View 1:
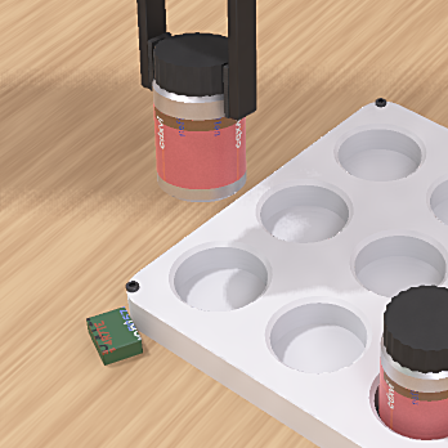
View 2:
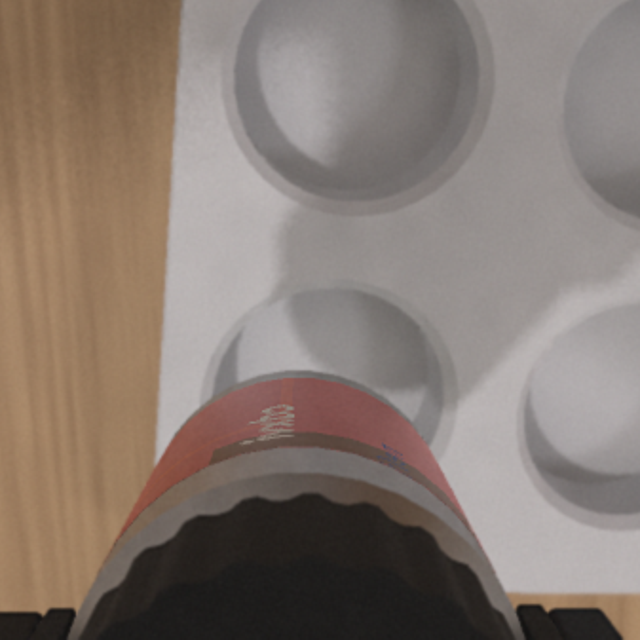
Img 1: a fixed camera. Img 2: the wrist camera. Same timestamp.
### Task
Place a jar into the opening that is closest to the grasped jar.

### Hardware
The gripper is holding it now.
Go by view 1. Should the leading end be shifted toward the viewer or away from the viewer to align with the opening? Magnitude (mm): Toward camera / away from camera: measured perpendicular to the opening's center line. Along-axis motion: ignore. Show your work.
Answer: View 1: leading end at (202, 183), opening at (220, 275)
View 2: leading end at (297, 514), opening at (331, 405)
Let g be the gap along the axis, d the offset away from view 1's camera, and s the offset to the right in view 1
s ≈ -4.3 mm
In view 1 it looks 37.3 mm out along the axis: 0.73 g + 0.69 d = 37.3
In view 2 it looks 10.8 mm out along the axis: 0.4 g - 0.83 d - 0.39 s = 10.8
Solving: g = 42.2 mm, d = 9.4 mm
Answer: toward, 9.4 mm
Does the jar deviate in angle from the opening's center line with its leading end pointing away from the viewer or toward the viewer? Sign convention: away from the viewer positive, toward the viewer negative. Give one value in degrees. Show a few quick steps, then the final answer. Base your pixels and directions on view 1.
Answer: Leading end at (202, 183)
50 mm back along its center line: (198, 68)
If it were straight, that would be at (193, 81)
The difference has a component of 14.8 px away from the viewer
At about 1.54 px/mm, that's 14.8 / 1.54 = 9.6 mm
Its tail end leans asin(9.6 / 50) = 11° that way, so its leading end points toward the viewer
Answer: -11
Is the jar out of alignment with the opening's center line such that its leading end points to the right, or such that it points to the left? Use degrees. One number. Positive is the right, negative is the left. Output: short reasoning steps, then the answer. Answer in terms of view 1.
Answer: Leading end at (202, 183)
50 mm back along its center line: (198, 68)
If it were straight, that would be at (193, 81)
The difference has a component of 6.7 px to the right
At about 2.66 px/mm, that's 6.7 / 2.66 = 2.5 mm
Its tail end leans asin(2.5 / 50) = 3° that way, so its leading end points to the left
Answer: -3
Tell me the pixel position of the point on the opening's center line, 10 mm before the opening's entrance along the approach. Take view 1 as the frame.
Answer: (219, 257)
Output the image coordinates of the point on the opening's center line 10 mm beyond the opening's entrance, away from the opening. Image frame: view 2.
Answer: (339, 430)
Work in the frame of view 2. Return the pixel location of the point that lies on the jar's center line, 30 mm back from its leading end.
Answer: (297, 627)
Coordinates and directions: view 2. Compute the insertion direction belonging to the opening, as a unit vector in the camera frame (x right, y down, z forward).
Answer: [-0.12, -0.18, 0.98]
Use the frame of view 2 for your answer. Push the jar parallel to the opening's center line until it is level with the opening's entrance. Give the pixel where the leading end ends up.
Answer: (273, 384)
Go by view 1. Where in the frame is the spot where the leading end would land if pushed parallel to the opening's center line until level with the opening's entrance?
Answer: (209, 260)
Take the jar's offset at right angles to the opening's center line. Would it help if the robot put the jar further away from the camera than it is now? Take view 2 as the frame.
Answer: Yes
